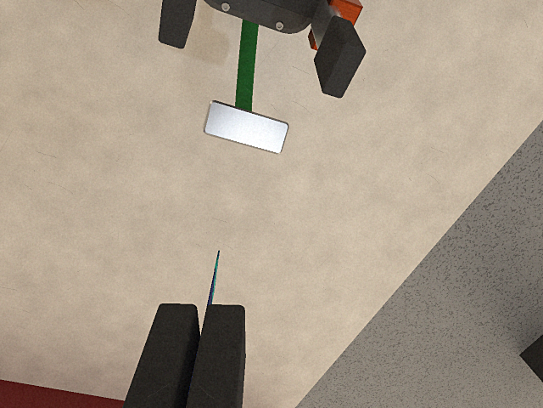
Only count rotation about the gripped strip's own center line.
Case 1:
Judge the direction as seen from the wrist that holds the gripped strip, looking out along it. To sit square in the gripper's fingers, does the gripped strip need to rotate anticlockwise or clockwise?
anticlockwise
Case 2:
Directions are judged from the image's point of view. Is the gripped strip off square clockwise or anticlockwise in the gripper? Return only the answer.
clockwise
